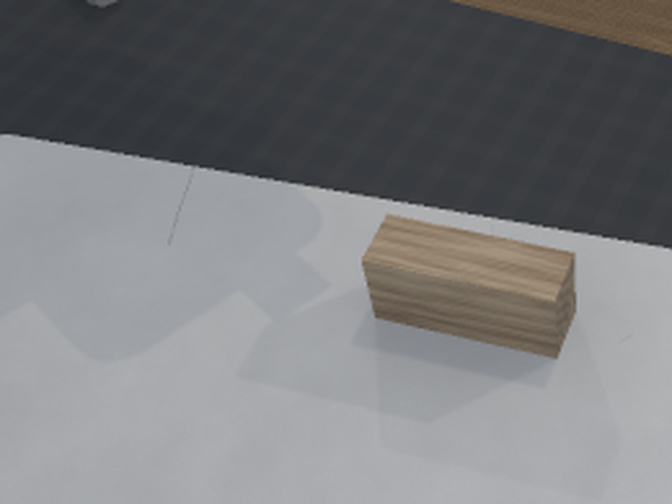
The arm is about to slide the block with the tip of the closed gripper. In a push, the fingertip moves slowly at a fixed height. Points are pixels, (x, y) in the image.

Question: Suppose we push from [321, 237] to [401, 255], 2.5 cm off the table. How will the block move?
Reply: It slides along with almost no turn.
